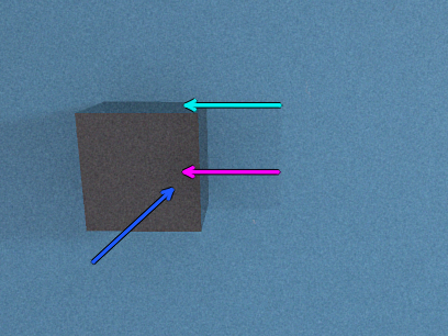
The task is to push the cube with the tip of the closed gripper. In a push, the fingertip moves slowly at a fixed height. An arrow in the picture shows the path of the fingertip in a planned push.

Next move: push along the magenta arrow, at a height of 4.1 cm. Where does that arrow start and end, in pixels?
From (278, 172) to (184, 172)

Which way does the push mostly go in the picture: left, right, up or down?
left

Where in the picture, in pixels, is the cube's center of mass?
(149, 163)

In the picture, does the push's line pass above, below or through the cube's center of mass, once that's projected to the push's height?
Through it

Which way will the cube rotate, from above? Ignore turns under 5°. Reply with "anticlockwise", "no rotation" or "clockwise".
no rotation
